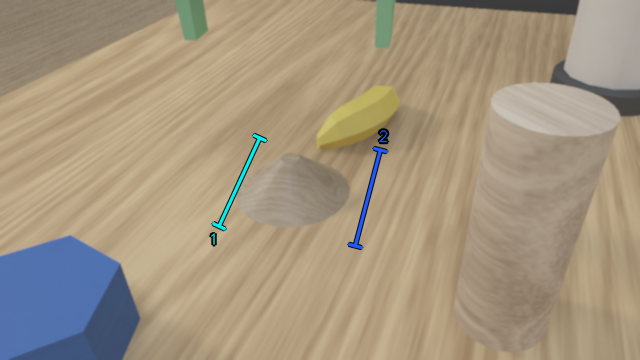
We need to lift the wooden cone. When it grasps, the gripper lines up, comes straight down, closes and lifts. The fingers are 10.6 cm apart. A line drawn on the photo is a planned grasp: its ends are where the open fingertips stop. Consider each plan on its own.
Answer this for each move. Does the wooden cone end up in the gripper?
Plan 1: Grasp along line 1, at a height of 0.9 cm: No.
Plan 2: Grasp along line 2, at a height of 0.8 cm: No.
